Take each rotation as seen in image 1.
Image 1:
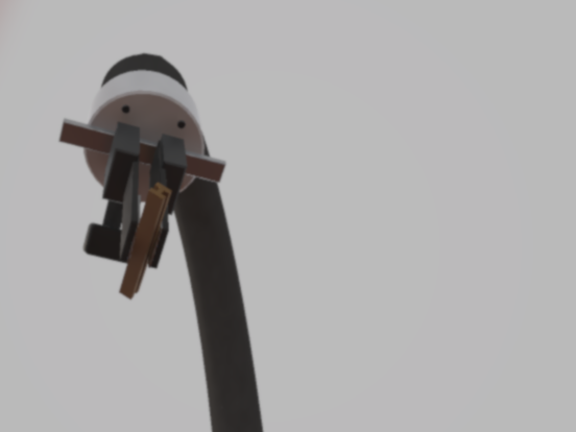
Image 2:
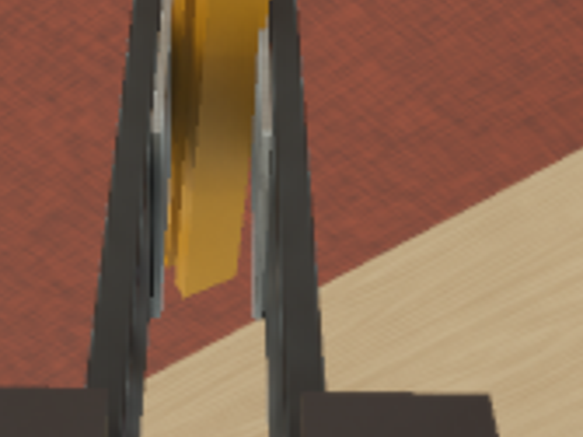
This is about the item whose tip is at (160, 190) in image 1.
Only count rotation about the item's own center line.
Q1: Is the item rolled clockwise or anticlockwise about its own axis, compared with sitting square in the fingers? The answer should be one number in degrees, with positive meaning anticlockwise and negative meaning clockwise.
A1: -28.1
